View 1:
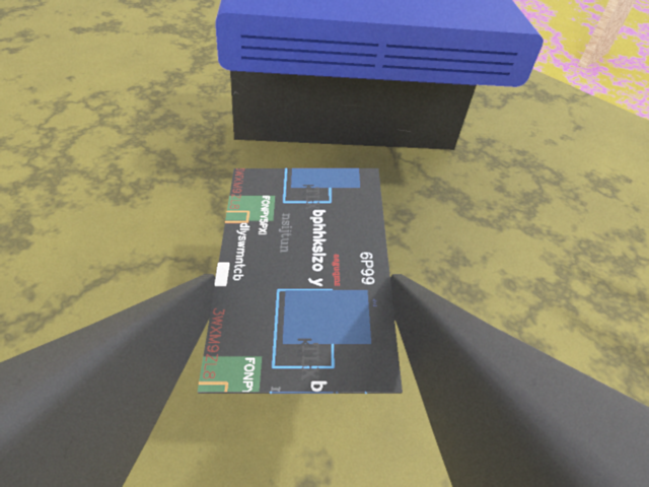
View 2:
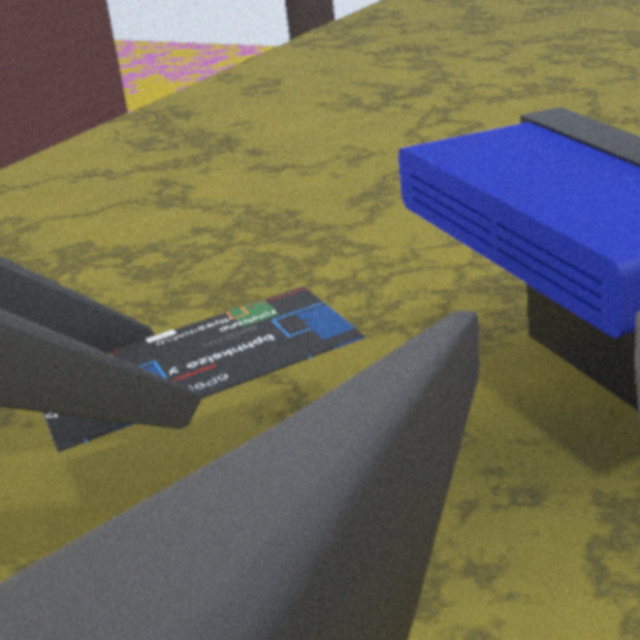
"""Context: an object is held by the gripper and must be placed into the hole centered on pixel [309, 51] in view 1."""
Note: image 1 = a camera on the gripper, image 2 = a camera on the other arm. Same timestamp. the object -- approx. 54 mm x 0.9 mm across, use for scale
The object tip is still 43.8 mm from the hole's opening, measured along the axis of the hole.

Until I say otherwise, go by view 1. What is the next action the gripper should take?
Swing the object's back end 2° to the right and 5° toward the viewer, pivoting on its tip. Turn it 5° clockwise, as seen from its back end. Shift the object 3.0 mm to the right and 24.5 mm toward the viewer. Then push it straight in.
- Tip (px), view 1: (306, 169)
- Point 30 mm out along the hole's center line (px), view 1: (311, 90)
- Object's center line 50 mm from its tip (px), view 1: (303, 279)
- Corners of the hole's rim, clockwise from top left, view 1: (243, 45), (374, 54), (373, 57), (243, 48)
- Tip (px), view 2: (332, 310)
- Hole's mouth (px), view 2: (449, 208)
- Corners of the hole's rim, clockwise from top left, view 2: (413, 186), (490, 230), (490, 234), (413, 189)
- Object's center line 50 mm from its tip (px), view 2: (174, 366)
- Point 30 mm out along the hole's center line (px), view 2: (366, 229)
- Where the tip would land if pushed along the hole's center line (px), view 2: (453, 275)
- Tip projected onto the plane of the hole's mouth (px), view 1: (304, 106)
